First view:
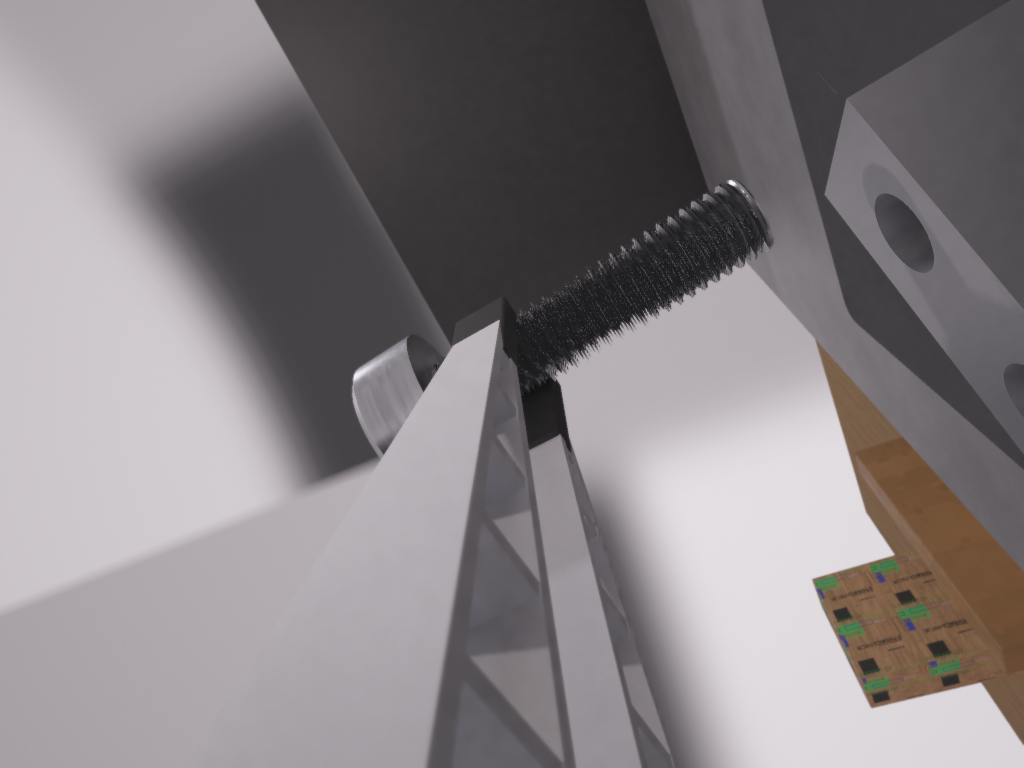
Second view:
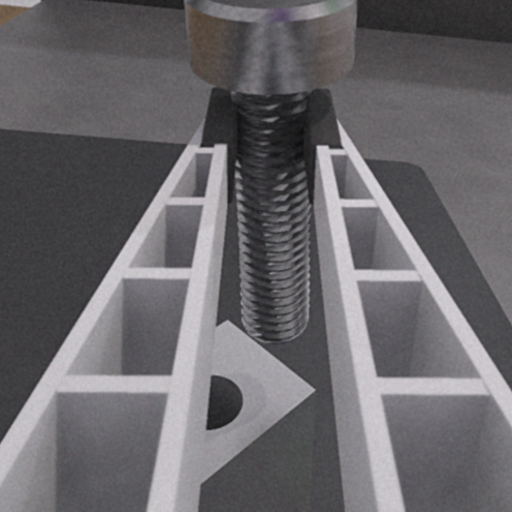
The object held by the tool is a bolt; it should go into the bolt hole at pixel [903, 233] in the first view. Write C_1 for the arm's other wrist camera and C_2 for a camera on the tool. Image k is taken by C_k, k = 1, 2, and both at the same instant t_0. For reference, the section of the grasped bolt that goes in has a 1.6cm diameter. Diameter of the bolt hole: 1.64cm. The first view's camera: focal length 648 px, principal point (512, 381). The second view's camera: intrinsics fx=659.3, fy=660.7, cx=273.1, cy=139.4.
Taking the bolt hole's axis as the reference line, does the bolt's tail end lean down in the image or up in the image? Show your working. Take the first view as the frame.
Tip at (751, 213)
50 mm back along its center line: (523, 354)
If it were straight, that would be at (520, 347)
The difference has a component of 7.6 px down in the image
At about 5.01 px/mm, that's 7.6 / 5.01 = 1.5 mm
Its tail end leans asin(1.5 / 50) = 2° that way, so its tip points up in the image
=> Down

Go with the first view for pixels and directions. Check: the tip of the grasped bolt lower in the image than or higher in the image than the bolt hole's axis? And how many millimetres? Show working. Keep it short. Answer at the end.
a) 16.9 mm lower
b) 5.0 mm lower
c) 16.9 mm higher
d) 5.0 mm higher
Tip at (751, 213), bolt hole at (903, 233)
Gap along the axis ≈ 21.0 mm
Pushed straight in, it lands at (858, 150)
Its miss has a component of 93.6 px up in the image
Scale that way ≈ 5.55 px/mm
Offset = 93.6 / 5.55 = 16.9 mm
=> c

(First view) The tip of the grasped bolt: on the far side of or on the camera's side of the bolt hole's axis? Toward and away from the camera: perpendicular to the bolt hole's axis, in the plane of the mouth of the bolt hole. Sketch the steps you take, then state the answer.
The first view: tip at (751, 213), bolt hole at (903, 233)
The second view: tip at (275, 320), bolt hole at (209, 401)
Let g be the gap along the axis, d the offset away from the first view's camera, and s the offset downward in the first view
s ≈ -16.9 mm
In the first view it looks 18.6 mm out along the axis: 0.93 g + 0.36 d + 0.02 s = 18.6
In the second view it looks 16.2 mm out along the axis: 0.65 g + 0.73 d - 0.22 s = 16.2
Solving: g = 21.0 mm, d = -1.6 mm
=> Camera's side

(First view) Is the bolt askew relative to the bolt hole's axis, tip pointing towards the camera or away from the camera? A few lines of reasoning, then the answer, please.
If it were straight, the bolt would be seen about 77° from end-on
It's seen about 75° from end-on
Its tail end leans 77 - 75 = 2° towards the camera, so its tip points away from the camera
=> Away

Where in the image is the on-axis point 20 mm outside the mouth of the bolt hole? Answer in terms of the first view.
(799, 290)

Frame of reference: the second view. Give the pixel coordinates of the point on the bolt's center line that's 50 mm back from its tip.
(272, 138)

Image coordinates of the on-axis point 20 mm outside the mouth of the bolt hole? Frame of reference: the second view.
(205, 341)

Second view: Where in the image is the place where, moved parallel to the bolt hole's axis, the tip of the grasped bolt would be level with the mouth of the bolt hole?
(274, 383)
